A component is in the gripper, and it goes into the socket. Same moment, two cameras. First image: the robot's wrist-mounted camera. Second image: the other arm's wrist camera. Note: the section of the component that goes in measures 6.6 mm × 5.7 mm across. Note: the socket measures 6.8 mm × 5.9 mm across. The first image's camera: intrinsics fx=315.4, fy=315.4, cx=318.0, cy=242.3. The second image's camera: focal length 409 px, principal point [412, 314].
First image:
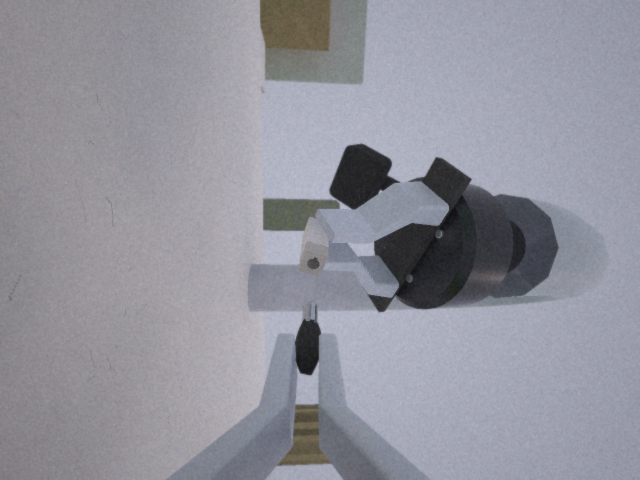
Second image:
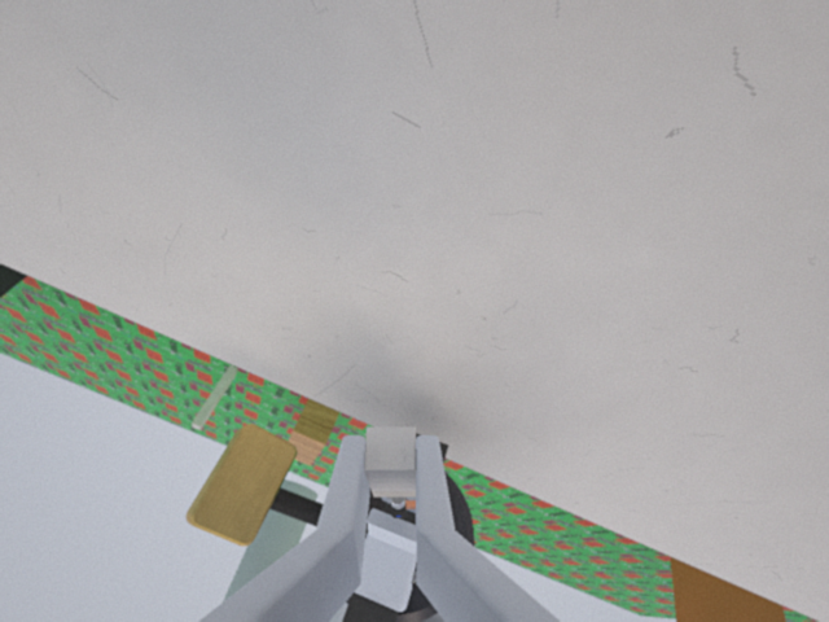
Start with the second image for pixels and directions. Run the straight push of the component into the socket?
Yes. It's lined up and straight, so guide it straight in.
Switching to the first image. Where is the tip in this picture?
[310, 306]
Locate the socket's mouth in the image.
[313, 264]
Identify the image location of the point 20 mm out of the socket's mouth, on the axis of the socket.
[311, 295]
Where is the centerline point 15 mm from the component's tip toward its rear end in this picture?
[308, 338]
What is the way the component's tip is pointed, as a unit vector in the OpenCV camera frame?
[0.02, -0.56, 0.83]
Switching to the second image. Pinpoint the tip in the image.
[397, 496]
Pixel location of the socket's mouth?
[395, 478]
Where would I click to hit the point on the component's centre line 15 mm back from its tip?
[398, 504]
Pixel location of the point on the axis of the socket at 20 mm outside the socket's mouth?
[397, 492]
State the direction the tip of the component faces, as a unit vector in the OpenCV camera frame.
[0.00, -0.57, -0.82]
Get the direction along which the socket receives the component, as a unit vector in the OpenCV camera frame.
[0.00, -0.57, -0.82]
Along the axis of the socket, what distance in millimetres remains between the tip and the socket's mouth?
26.3 mm
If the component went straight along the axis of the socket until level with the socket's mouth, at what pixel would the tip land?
[395, 478]
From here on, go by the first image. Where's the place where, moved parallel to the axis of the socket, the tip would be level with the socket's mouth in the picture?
[313, 264]
